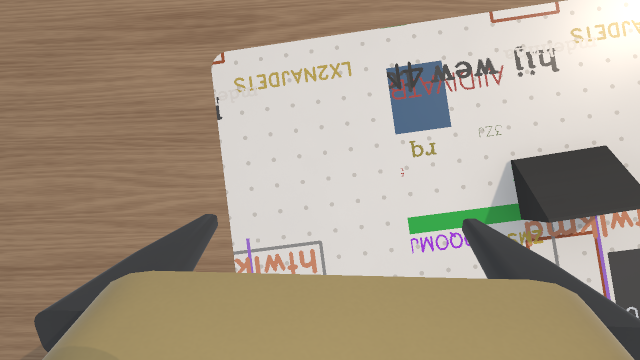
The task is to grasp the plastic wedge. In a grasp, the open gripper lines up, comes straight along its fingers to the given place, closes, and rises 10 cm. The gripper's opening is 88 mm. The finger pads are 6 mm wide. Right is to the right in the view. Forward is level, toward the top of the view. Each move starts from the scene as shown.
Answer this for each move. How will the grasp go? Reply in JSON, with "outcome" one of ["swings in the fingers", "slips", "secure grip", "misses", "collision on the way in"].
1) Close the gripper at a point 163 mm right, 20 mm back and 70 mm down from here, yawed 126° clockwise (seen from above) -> {"outcome": "misses"}
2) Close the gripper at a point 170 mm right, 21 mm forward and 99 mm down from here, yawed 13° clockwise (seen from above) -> {"outcome": "collision on the way in"}
